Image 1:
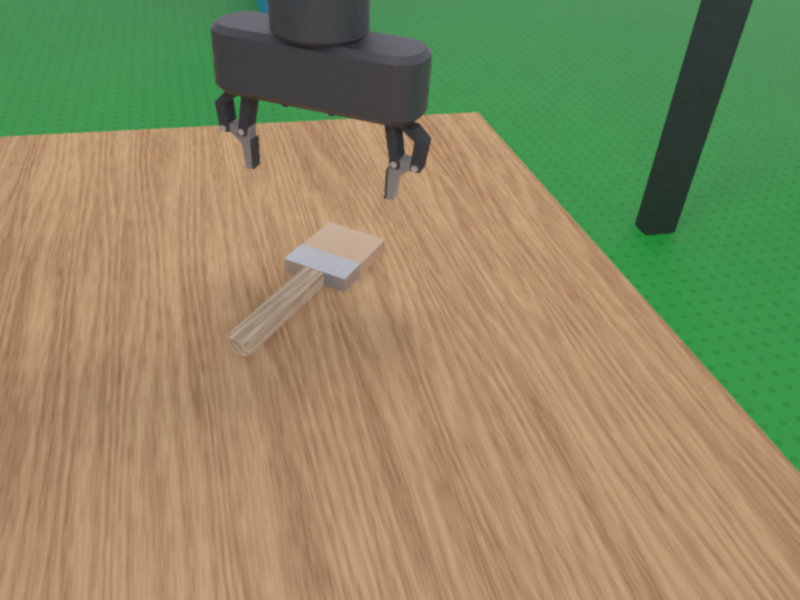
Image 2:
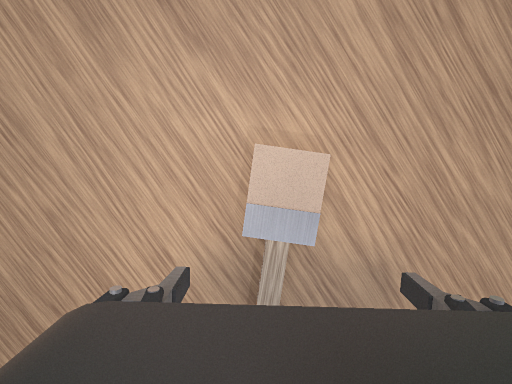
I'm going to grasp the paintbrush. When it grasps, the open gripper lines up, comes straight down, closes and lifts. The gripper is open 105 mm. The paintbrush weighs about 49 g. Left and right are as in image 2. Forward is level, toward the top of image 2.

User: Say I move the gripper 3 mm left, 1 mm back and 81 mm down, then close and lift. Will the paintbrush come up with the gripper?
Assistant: Yes.

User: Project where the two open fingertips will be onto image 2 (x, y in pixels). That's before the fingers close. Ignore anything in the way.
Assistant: (212, 232) and (346, 235)

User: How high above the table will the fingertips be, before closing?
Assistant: 8 mm

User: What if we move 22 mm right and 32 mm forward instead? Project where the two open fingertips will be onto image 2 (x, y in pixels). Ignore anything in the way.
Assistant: (232, 214) and (451, 219)

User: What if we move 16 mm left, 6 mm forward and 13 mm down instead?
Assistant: (166, 254) and (360, 259)

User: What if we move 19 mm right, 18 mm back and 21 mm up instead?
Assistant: (222, 336) and (464, 343)

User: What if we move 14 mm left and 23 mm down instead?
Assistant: (176, 258) and (357, 263)

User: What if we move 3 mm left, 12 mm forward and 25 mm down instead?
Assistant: (194, 238) and (375, 242)

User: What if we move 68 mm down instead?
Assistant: (212, 235) and (355, 239)
